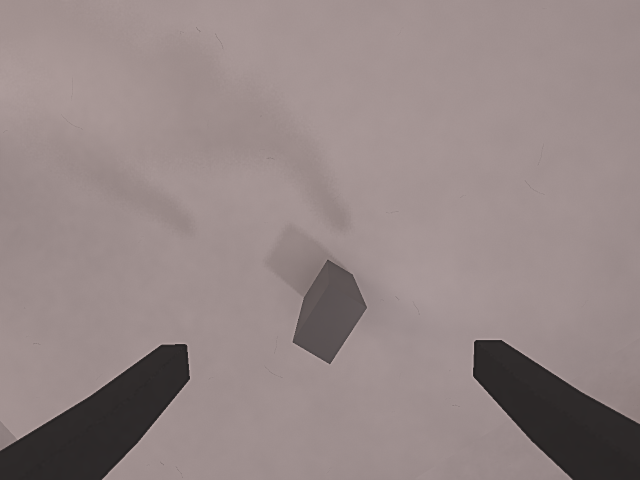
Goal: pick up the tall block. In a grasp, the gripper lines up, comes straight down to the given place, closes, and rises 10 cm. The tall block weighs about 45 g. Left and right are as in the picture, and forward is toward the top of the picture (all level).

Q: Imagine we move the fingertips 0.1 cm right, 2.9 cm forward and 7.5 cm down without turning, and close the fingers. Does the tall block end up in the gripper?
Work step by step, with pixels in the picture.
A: Open fingertips: (250, 248) and (407, 245)
Their height above the table: 2.9 cm
Way in: clear.
Between the pads: nothing. They close 0.7 cm to the side of it.
Answer: No
